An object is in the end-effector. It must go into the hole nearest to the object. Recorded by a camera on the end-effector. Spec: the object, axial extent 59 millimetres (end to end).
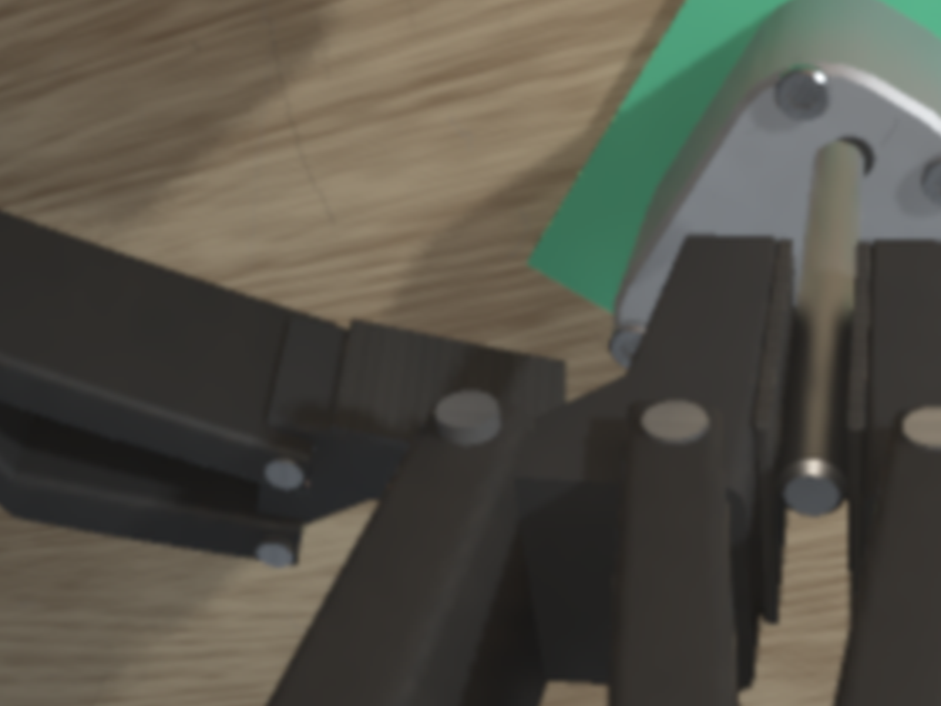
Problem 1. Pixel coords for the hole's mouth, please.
x=850, y=158
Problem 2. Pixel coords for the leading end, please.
x=838, y=161
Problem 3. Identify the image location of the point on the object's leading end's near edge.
x=840, y=144
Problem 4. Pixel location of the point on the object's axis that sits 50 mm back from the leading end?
x=816, y=429
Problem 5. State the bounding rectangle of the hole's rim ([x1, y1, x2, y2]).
[825, 135, 874, 180]
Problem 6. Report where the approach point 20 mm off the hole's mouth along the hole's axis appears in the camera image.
x=841, y=237
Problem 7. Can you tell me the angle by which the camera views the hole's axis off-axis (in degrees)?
25°
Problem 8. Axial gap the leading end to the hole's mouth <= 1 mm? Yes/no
no
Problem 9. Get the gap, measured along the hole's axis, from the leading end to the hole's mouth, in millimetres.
12 mm
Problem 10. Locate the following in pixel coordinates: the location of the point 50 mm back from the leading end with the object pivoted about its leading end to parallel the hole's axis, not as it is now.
x=806, y=420
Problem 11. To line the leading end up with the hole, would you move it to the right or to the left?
right
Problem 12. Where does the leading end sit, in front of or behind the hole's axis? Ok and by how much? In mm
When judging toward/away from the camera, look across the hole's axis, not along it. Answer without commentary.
in front, 5 mm
